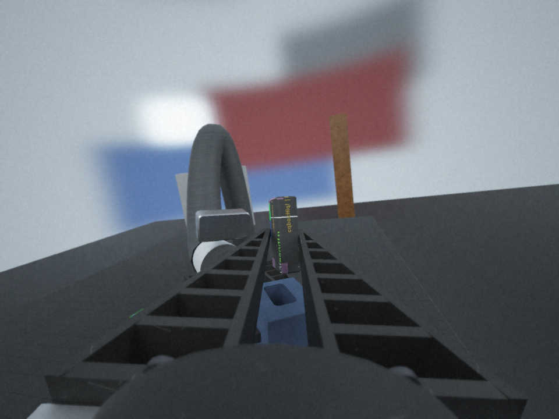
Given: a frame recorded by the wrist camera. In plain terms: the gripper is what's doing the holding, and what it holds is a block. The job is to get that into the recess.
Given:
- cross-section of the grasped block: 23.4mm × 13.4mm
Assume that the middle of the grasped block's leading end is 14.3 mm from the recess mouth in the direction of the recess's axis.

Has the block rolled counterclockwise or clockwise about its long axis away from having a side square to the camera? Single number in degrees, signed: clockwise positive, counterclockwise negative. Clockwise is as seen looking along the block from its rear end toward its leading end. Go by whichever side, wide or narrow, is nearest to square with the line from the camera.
-17

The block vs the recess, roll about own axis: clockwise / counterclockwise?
clockwise

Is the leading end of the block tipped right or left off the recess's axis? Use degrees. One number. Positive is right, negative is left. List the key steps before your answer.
Leading end at [286, 269]
30 mm back along its center line: [283, 223]
If it were straight, that would be at [285, 224]
The difference has a component of 2.4 px left
At about 1.54 px/mm, that's 2.4 / 1.54 = 1.6 mm
Its rear end leans asin(1.6 / 30) = 3° that way, so its leading end points right
Answer: +3

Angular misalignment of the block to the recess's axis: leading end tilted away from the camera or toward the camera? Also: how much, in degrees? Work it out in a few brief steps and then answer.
If it were straight, the block would be seen about 66° from end-on
It's seen about 76° from end-on
Its rear end leans 76 - 66 = 10° away from the camera, so its leading end points toward the camera
Answer: toward, 10°

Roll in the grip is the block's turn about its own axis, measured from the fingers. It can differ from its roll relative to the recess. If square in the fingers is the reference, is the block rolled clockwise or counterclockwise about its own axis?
counterclockwise

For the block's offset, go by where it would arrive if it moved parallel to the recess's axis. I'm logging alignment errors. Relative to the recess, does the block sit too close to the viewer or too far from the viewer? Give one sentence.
It sits too far from the viewer.

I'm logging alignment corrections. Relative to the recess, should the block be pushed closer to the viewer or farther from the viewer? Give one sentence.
It should be pushed closer to the viewer.
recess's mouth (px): [279, 293]
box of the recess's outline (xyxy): [262, 282, 298, 306]
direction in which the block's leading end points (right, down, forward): [0.07, 1.00, -0.02]
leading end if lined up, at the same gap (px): [279, 272]
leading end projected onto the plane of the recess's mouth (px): [286, 289]
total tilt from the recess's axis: 10°
